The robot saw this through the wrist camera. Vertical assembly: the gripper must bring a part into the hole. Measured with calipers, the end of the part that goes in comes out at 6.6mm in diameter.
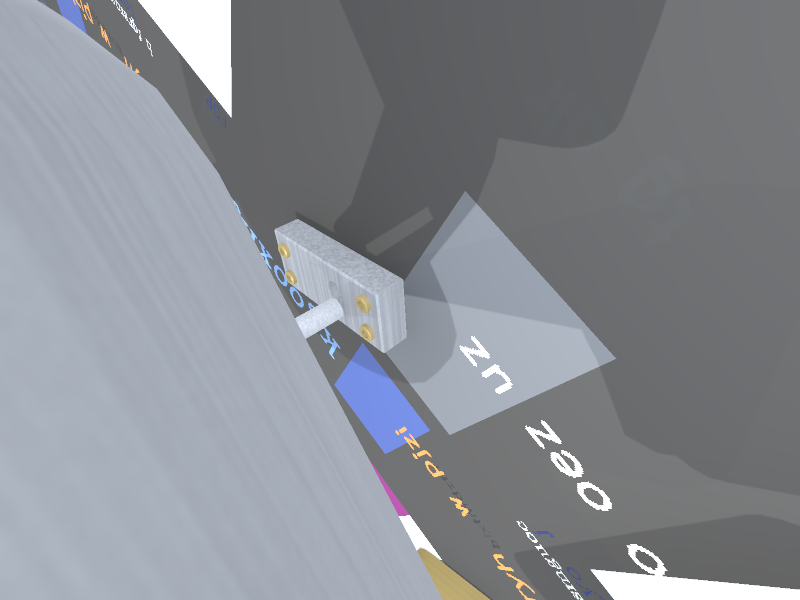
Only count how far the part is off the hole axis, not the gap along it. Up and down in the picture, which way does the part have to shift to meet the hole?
Up
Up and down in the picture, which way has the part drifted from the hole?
Down
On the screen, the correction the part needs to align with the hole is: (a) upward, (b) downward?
(a) upward
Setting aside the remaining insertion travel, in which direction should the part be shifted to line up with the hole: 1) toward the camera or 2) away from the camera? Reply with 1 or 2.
1
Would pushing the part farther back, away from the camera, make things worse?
Yes
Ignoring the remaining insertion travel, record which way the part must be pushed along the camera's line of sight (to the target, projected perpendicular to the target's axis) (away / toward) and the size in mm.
Toward, 1.7 mm
